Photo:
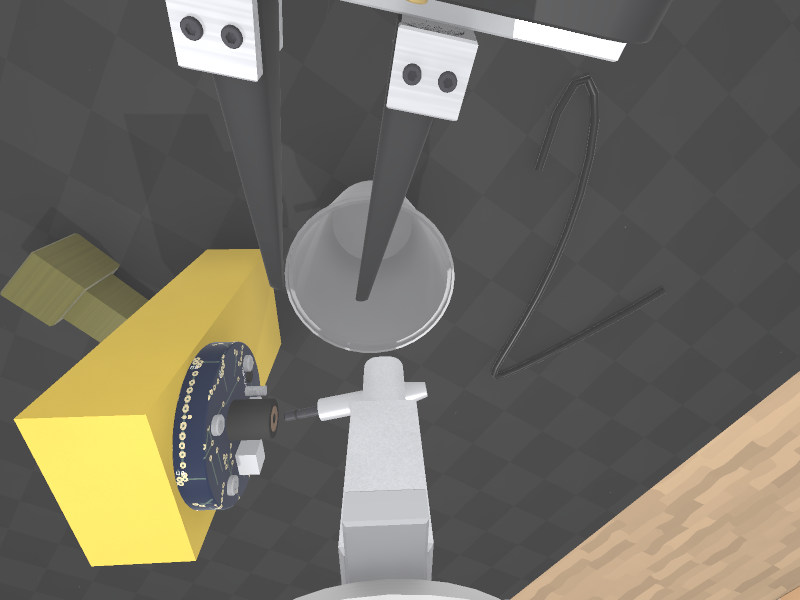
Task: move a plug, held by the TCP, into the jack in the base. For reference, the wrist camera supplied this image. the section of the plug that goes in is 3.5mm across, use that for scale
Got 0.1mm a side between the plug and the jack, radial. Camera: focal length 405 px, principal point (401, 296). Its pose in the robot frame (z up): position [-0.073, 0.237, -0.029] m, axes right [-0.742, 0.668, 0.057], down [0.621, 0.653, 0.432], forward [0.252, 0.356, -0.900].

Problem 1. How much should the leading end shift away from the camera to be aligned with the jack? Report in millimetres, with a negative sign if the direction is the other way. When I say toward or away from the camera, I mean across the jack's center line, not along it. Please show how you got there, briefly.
Leading end at (285, 416), jack at (274, 418)
Gap along the axis ≈ 4.3 mm
Pushed straight in, it lands at (273, 417)
Its miss has a component of 0.7 px towards the camera
Scale that way ≈ 0.68 px/mm
Offset = 0.7 / 0.68 = 1.0 mm
=> 1.0
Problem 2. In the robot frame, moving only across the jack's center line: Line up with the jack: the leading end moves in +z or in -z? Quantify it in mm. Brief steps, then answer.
Move down in the image ≈ 0.5 mm, along [0.50, 0.55, 0.67]
Move away from the camera ≈ 1.1 mm, along [0.45, 0.49, -0.74]
z: 0.5 × 0.67 + 1.1 × -0.74 = -0.5 mm
=> -z, 0.5 mm
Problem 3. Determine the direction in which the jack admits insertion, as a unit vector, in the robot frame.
[0.74, -0.67, 0.00]
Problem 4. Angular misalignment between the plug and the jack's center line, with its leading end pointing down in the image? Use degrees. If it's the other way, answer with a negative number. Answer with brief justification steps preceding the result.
Leading end at (285, 416)
50 mm back along its center line: (414, 391)
If it were straight, that would be at (417, 412)
The difference has a component of 20.4 px up in the image
At about 2.74 px/mm, that's 20.4 / 2.74 = 7.4 mm
Its rear end leans asin(7.4 / 50) = 9° that way, so its leading end points down in the image
=> 9
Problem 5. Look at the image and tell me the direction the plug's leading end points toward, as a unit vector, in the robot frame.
[0.86, -0.50, -0.01]
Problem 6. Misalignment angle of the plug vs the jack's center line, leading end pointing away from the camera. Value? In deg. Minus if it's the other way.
9
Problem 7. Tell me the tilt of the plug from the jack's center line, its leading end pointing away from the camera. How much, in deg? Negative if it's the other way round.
9
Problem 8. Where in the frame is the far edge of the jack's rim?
(275, 418)
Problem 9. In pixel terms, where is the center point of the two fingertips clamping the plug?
(383, 391)
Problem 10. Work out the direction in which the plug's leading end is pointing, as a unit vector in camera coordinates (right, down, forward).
[-0.98, 0.20, 0.05]
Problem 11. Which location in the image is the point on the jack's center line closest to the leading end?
(285, 418)
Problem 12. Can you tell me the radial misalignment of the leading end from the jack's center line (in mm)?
1.2 mm
